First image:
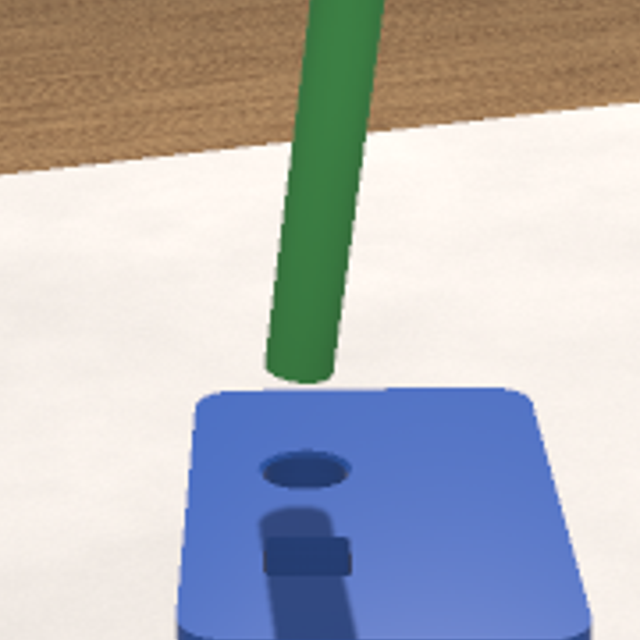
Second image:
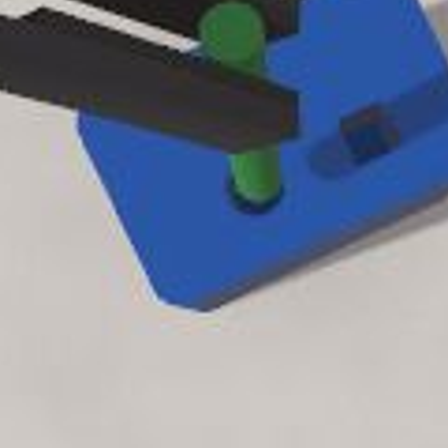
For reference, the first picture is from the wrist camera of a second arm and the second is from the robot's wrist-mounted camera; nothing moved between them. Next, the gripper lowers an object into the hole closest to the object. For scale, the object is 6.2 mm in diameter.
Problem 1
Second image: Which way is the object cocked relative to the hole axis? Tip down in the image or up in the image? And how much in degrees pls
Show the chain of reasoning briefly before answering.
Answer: Tip at (259, 178)
50 mm back along its center line: (233, 46)
If it were straight, that would be at (238, 122)
The difference has a component of 77.3 px up in the image
At about 9.92 px/mm, that's 77.3 / 9.92 = 7.8 mm
Its back end leans asin(7.8 / 50) = 9° that way, so its tip points down in the image
=> Down, 9°
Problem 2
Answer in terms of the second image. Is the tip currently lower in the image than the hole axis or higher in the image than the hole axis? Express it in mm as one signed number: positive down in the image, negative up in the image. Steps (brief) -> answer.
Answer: Tip at (259, 178), hole at (256, 187)
Gap along the axis ≈ 10.3 mm
Pushed straight in, it lands at (262, 186)
Its miss has a component of 0.2 px up in the image
Scale that way ≈ 7.11 px/mm
Offset = 0.2 / 7.11 = 0.0 mm
=> 0.0
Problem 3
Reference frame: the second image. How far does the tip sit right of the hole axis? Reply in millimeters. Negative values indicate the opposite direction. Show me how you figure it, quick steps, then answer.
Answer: Tip at (259, 178), hole at (256, 187)
Gap along the axis ≈ 10.3 mm
Pushed straight in, it lands at (262, 186)
Its miss has a component of 5.6 px right
Scale that way ≈ 7.16 px/mm
Offset = 5.6 / 7.16 = 0.8 mm
=> 0.8
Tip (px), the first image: (298, 368)
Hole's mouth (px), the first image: (305, 469)
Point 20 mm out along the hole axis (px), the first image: (299, 264)
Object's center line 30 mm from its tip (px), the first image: (340, 52)
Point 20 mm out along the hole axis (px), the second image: (249, 170)
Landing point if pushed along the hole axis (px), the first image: (301, 472)
